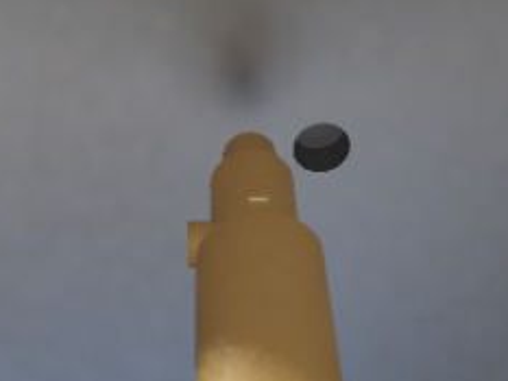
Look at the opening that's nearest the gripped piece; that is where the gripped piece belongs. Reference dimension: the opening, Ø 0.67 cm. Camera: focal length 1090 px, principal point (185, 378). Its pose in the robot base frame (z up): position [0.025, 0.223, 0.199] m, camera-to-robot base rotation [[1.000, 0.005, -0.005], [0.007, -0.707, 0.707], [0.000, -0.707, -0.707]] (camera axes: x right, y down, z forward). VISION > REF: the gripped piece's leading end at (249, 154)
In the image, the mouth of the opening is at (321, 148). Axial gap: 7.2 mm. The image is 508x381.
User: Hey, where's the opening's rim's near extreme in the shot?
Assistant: (319, 123)
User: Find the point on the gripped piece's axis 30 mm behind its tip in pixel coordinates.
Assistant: (263, 340)
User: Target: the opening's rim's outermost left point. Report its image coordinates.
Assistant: (292, 152)
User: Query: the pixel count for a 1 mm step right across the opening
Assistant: 8.6
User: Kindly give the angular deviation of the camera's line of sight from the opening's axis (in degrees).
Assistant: 34 deg
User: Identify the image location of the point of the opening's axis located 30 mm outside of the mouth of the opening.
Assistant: (348, 319)
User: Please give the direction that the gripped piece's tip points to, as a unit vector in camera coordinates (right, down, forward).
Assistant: [0.00, -0.71, 0.71]
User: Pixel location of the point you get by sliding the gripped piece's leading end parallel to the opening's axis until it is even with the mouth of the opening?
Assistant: (246, 119)
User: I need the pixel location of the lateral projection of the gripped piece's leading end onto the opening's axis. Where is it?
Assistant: (327, 183)
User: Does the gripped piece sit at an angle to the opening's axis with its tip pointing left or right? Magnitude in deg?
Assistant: 0 deg
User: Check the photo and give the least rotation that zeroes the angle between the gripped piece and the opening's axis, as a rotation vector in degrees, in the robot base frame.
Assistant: [0, 0, 0]
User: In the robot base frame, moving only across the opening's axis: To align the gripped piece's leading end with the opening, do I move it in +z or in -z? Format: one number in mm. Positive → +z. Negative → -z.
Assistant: -3.9
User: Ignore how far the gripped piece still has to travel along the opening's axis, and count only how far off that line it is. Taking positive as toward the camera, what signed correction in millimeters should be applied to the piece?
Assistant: -5.3 mm
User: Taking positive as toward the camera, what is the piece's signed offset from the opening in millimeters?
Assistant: +5.3 mm
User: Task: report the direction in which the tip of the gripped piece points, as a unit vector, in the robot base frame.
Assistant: [-0.01, 1.00, 0.00]
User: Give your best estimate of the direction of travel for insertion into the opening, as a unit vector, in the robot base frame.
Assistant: [-0.01, 1.00, 0.00]
